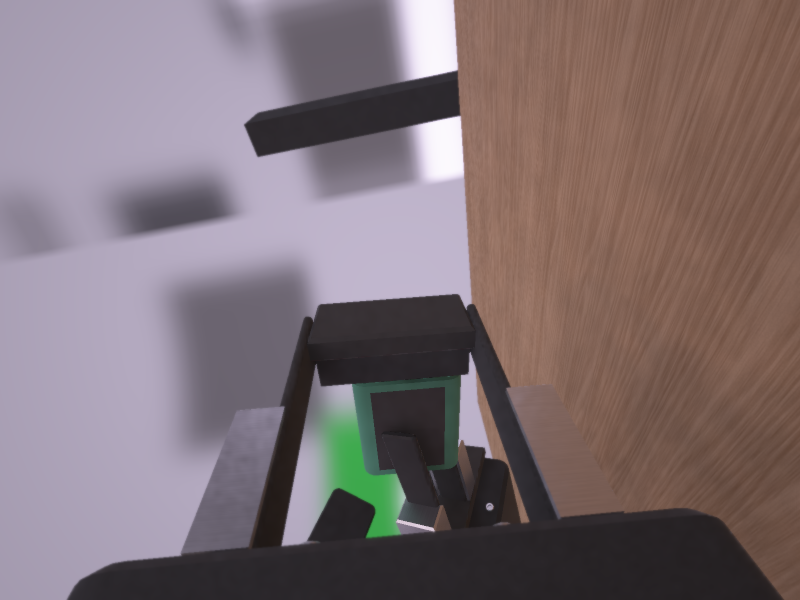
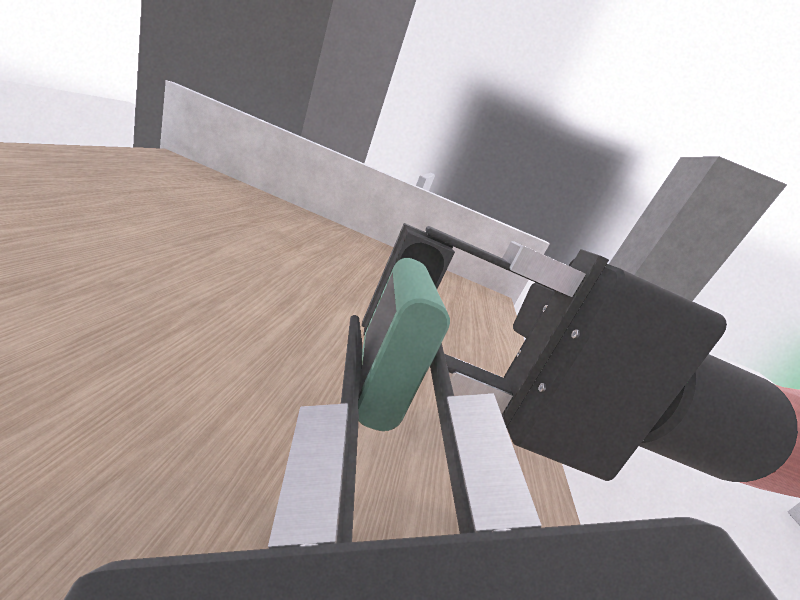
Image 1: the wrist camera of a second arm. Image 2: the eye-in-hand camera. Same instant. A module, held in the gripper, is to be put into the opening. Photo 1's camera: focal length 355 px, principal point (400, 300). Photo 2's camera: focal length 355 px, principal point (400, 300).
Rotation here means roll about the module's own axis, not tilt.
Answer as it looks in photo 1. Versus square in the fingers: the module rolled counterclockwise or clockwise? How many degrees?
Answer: 26° counterclockwise
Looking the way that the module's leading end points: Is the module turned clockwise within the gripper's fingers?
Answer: Yes
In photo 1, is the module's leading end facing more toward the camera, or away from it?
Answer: Toward
